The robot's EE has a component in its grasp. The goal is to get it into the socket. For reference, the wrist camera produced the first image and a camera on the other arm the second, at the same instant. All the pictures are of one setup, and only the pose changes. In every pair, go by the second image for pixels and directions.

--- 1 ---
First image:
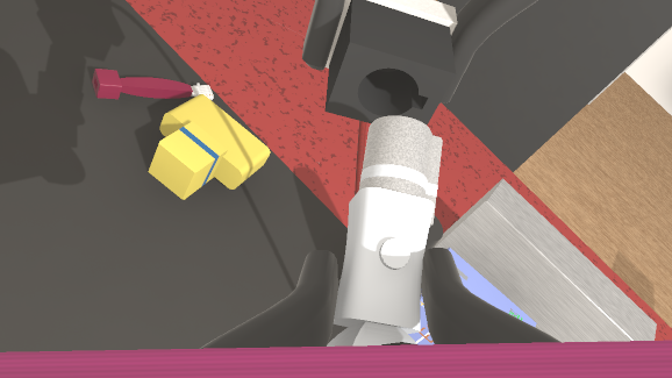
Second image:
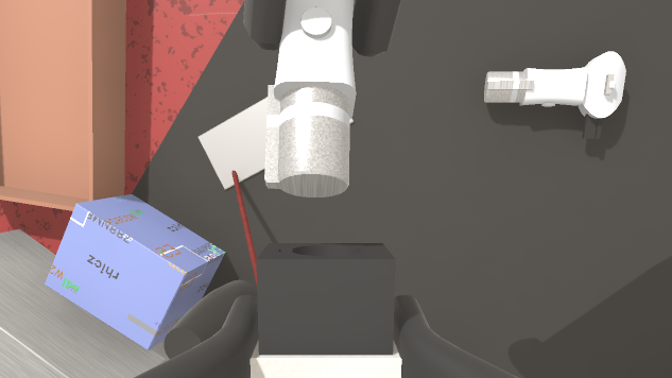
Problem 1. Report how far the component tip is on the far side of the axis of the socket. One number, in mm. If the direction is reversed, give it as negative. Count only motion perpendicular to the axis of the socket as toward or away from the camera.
-1.0
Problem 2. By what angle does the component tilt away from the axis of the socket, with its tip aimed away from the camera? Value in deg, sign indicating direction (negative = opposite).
-21.3
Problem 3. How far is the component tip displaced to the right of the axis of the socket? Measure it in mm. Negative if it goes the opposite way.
-2.6
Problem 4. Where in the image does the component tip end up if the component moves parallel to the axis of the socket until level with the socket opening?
(313, 250)

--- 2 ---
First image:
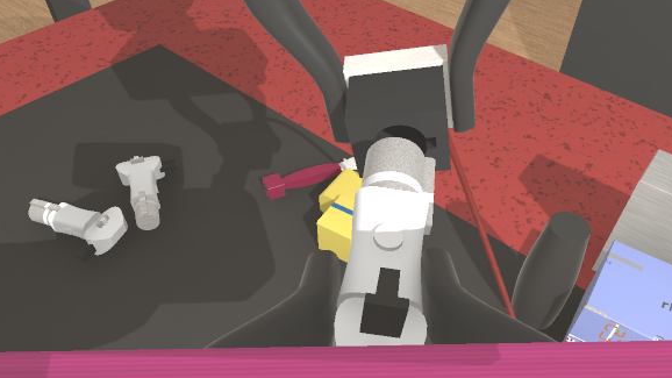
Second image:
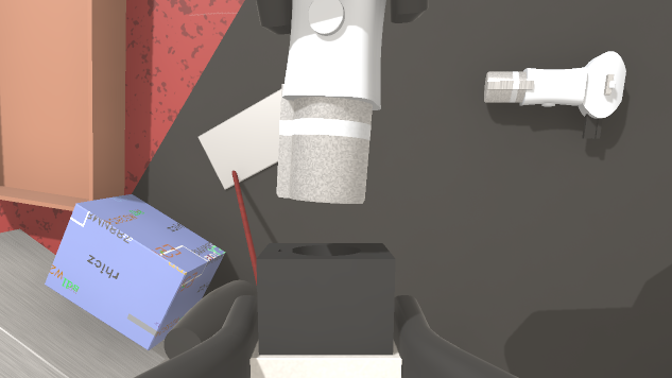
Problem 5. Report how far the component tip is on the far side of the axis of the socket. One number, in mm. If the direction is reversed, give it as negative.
-6.0
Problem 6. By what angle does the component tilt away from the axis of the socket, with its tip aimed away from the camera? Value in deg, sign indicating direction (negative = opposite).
-0.1
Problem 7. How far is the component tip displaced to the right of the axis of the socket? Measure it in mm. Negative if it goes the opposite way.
0.2
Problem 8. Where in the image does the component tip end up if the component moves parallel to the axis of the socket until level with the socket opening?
(326, 254)

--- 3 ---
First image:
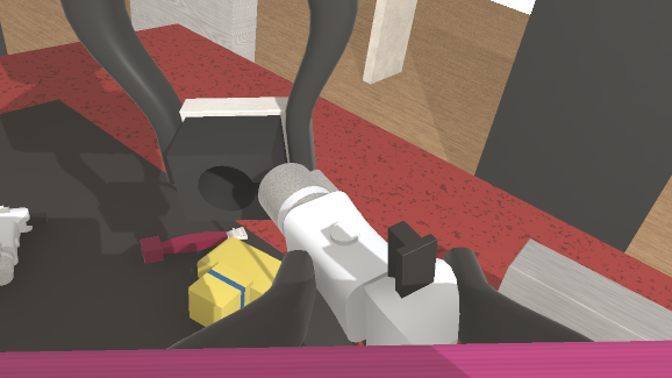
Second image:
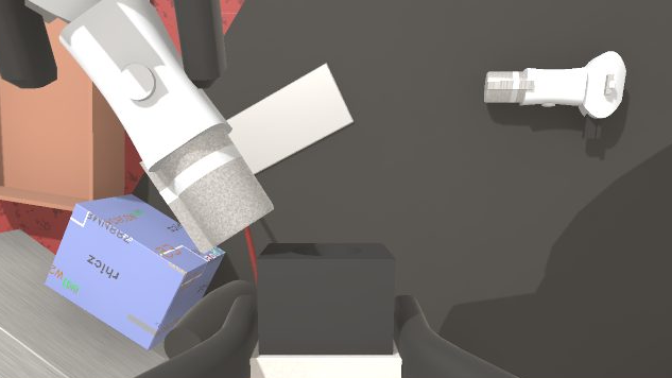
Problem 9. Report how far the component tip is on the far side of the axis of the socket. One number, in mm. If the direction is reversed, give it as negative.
-2.8
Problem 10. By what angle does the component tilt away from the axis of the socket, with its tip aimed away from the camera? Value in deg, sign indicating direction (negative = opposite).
-3.6
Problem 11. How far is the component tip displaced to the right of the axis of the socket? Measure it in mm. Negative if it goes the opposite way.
-16.6
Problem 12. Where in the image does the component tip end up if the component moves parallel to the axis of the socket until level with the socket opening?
(245, 253)
